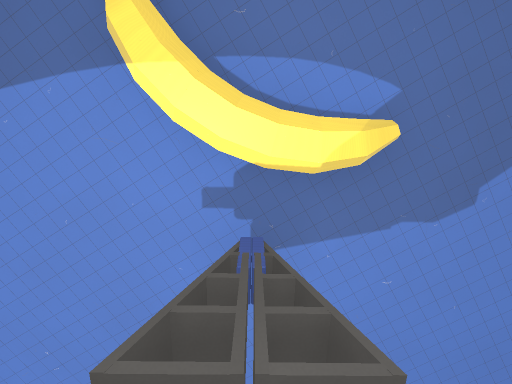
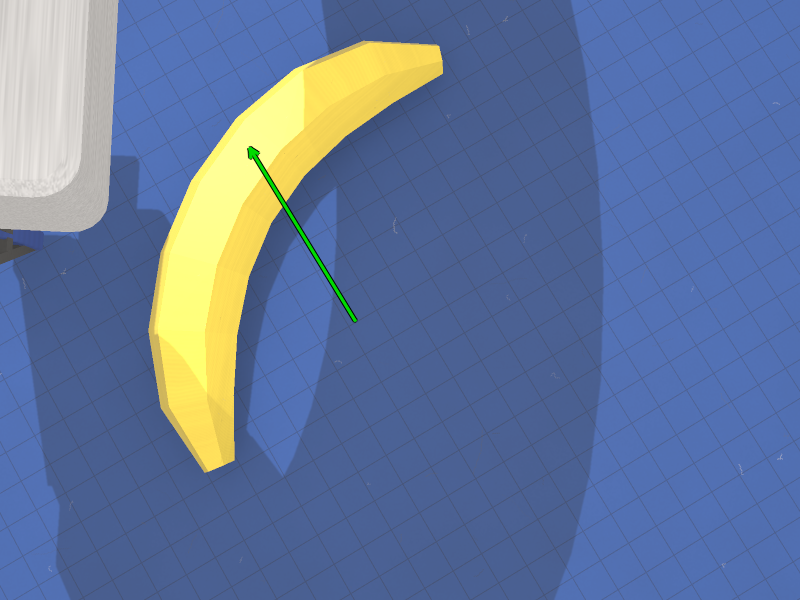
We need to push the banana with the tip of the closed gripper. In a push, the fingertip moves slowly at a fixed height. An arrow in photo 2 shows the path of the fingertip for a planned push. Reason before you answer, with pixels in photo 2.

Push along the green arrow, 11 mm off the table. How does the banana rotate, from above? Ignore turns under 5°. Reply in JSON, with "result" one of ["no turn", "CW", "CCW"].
Center of mass: (255, 214)
Path: (355, 320) to (250, 148)
Looking along the push, its line passes 9 mm right of the center of mass.
Pushing on the right turns it counterclockwise.
Answer: {"result": "CCW"}
